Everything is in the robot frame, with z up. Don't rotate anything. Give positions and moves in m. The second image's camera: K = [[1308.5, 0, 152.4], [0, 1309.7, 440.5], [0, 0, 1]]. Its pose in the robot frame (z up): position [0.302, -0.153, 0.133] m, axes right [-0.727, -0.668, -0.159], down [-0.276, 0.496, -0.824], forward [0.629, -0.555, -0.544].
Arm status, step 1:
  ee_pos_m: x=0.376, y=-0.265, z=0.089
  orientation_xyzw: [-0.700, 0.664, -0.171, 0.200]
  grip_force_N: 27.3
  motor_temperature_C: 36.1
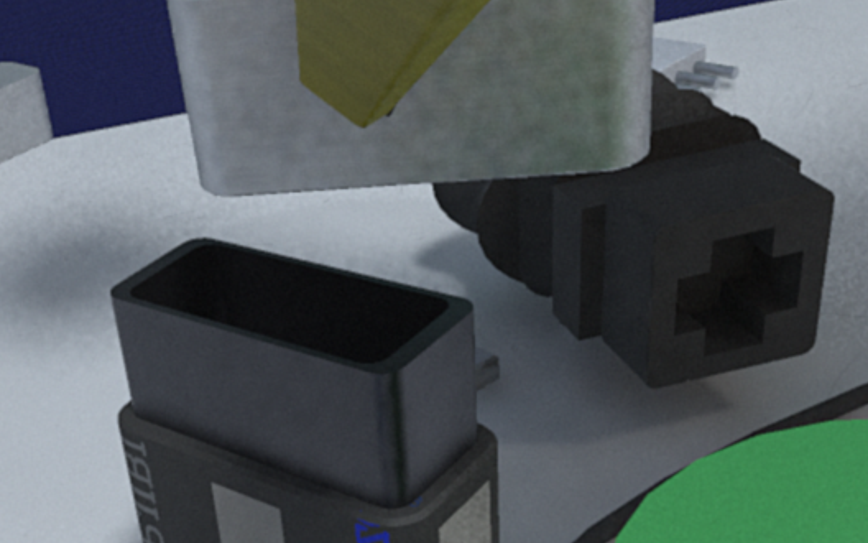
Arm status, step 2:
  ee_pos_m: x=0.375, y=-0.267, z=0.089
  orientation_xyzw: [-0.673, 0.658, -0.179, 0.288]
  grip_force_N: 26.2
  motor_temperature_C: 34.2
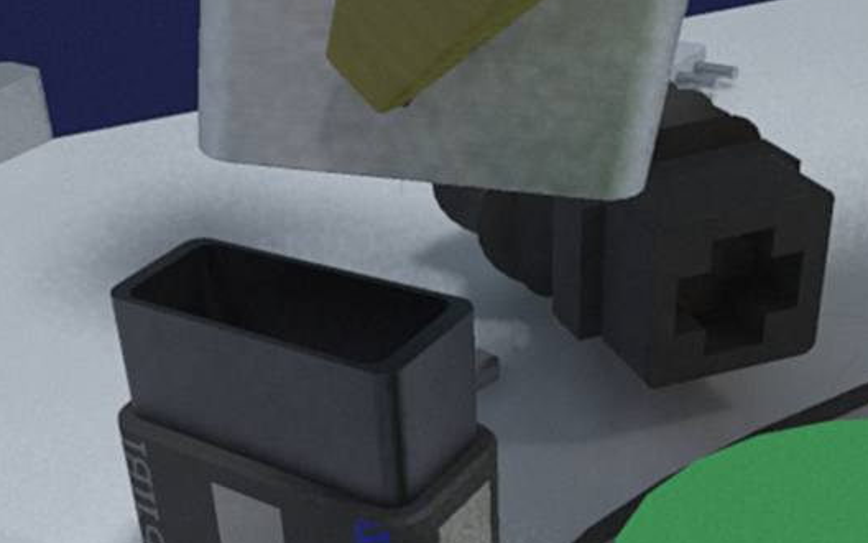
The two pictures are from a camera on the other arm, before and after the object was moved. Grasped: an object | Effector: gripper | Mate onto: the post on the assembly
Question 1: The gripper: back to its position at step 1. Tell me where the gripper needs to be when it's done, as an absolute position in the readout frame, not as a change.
x=0.376, y=-0.265, z=0.089
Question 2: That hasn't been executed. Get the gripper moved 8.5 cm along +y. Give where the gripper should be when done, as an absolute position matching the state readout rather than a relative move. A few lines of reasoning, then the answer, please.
Now at x=0.375, y=-0.267, z=0.089
Move by x=0.000, y=0.085, z=0.000
x: 0.375 + 0.000 = 0.375
y: -0.267 + 0.085 = -0.182
z: 0.089 + 0.000 = 0.089
=> x=0.375, y=-0.182, z=0.089
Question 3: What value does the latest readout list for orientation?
[-0.673, 0.658, -0.179, 0.288]
